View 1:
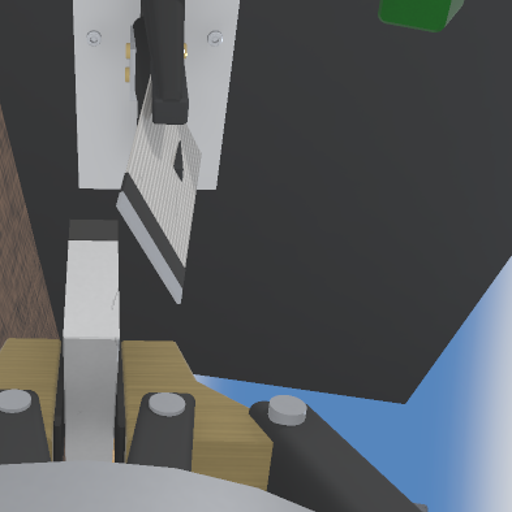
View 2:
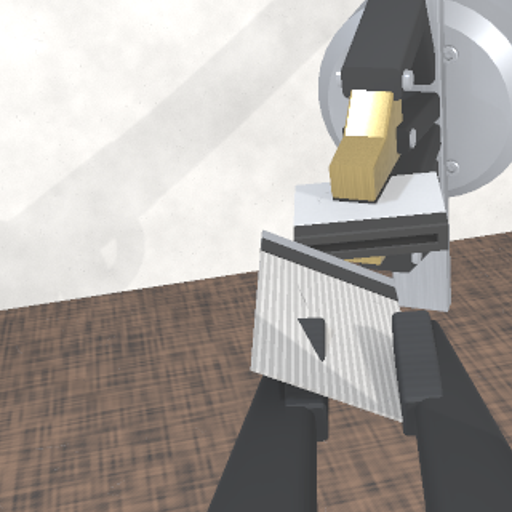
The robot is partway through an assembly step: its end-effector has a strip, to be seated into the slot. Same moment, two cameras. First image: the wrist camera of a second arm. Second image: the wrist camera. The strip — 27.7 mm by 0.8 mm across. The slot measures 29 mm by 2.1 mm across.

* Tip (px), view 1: (150,257)
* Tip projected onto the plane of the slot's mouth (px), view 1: (155,334)
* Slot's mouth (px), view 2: (371,244)
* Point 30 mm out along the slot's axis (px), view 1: (94,188)
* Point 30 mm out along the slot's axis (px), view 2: (380,328)
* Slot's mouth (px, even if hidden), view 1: (92,297)
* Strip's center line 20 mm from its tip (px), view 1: (162,192)
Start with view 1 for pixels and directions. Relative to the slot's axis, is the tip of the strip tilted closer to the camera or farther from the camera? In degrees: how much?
2° farther
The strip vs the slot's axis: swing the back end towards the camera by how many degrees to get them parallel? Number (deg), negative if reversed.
-2
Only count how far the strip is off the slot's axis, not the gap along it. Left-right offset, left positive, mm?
-11 mm
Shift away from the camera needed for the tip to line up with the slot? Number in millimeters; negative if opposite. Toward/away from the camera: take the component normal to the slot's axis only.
-9
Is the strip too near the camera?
No
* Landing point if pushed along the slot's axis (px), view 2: (327,205)
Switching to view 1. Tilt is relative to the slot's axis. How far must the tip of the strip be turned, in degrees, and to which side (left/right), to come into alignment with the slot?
10 degrees, right
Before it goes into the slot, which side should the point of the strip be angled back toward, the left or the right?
It should be angled back toward the right.
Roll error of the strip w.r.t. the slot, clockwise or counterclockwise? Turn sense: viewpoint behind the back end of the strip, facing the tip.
Clockwise
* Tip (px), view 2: (328,256)
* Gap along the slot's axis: 20 mm
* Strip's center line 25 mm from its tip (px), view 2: (333,314)
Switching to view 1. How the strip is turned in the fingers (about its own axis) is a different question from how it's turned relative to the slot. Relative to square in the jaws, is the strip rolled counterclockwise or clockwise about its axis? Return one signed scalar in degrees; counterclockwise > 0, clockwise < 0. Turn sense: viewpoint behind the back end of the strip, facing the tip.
-27
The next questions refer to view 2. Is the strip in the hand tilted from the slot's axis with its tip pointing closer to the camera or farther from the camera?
Farther
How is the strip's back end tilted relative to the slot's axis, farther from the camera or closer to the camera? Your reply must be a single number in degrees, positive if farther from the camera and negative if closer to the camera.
-10
